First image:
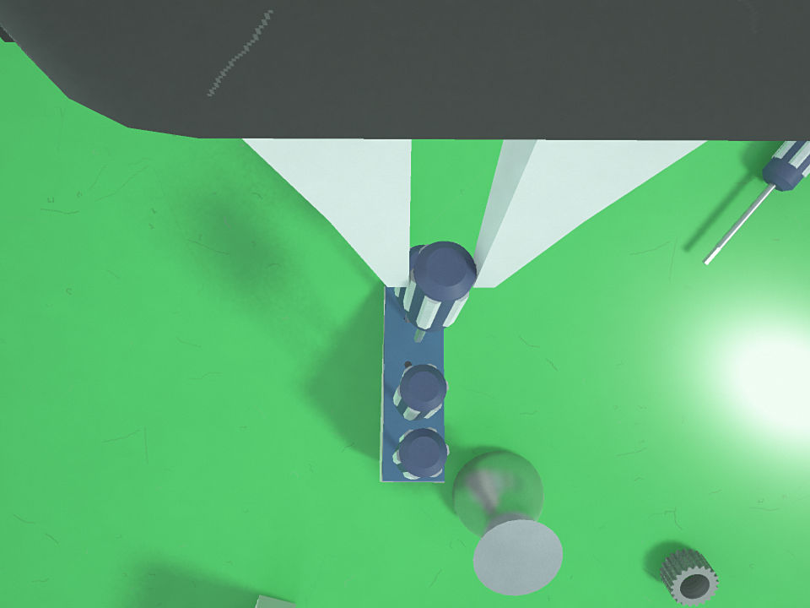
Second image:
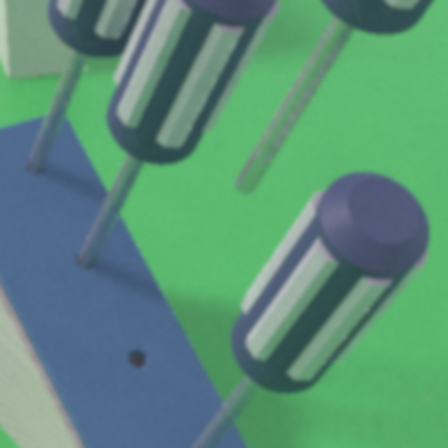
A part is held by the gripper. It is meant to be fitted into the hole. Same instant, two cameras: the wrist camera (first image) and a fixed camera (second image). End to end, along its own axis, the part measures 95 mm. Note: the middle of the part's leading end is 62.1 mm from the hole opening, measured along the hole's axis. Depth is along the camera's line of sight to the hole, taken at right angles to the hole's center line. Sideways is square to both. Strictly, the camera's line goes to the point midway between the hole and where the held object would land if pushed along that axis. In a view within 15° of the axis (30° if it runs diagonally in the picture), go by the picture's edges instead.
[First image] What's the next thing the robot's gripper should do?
It's lined up and straight, so guide it straight in.

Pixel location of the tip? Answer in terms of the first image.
[417, 338]

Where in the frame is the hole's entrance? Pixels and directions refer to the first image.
[408, 364]

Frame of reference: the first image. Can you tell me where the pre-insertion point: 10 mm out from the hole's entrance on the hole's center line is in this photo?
[409, 360]

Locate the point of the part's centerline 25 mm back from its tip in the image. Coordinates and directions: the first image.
[423, 325]

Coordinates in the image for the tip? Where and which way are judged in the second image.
[244, 186]

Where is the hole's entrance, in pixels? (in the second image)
[138, 358]

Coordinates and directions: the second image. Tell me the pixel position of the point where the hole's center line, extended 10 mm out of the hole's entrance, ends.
[153, 334]

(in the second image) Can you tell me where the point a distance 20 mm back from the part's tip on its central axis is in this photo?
[287, 116]

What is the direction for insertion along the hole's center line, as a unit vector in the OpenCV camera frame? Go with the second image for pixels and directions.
[-0.25, 0.41, 0.88]

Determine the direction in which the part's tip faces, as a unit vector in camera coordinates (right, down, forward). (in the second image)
[-0.25, 0.40, 0.88]

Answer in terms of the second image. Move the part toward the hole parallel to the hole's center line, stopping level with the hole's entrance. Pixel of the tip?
[139, 359]

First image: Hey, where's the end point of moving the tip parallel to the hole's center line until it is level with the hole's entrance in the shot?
[408, 363]
